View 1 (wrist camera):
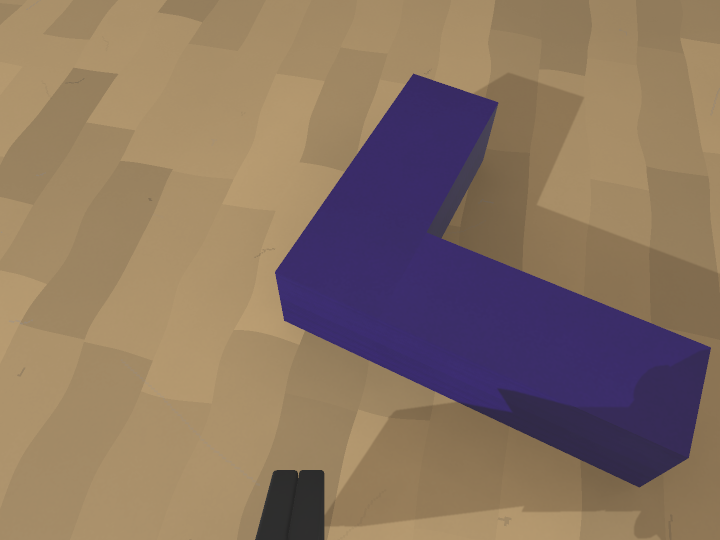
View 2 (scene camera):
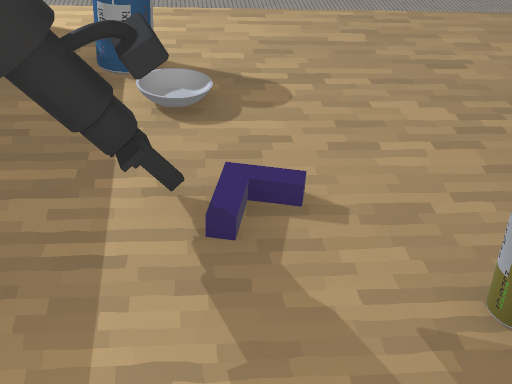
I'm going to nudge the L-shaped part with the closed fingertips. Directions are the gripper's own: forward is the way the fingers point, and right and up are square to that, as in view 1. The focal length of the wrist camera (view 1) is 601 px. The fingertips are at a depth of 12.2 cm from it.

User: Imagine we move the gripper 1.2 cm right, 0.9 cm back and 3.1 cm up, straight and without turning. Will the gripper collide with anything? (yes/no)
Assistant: no
